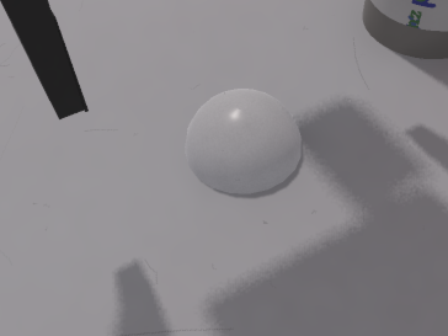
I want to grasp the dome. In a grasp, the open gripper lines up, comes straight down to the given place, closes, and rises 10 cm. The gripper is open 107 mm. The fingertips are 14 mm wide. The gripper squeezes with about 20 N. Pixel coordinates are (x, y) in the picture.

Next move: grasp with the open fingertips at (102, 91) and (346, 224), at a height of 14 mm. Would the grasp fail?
Yes
